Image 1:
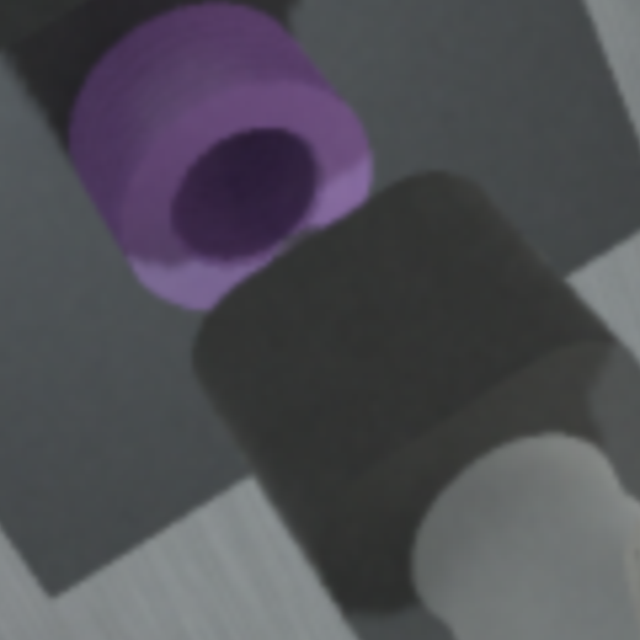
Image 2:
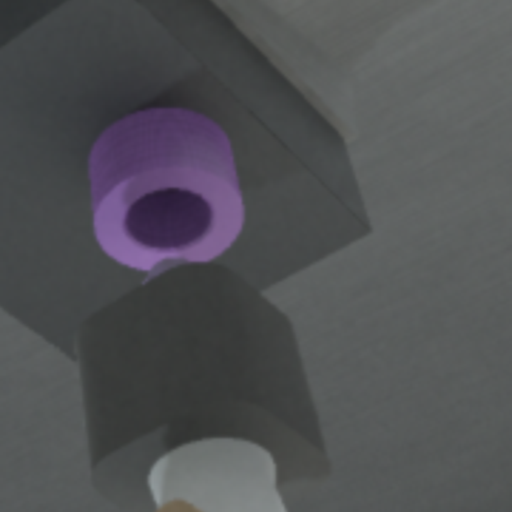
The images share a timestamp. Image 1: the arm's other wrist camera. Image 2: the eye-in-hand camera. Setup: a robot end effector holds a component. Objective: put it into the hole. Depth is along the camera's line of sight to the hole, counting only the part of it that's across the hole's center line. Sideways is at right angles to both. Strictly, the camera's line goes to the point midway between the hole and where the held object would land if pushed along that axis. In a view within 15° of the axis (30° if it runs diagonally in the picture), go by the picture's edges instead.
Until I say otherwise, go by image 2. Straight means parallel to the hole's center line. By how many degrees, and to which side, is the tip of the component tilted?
2.1° to the left
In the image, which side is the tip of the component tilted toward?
Left
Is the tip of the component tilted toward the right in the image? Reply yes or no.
no
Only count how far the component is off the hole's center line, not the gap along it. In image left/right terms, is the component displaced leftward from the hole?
Yes
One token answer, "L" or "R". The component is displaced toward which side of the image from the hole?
L
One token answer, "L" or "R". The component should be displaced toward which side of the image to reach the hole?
R
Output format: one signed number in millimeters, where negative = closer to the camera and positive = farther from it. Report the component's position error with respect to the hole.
2
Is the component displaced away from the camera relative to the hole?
Yes
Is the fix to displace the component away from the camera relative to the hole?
No
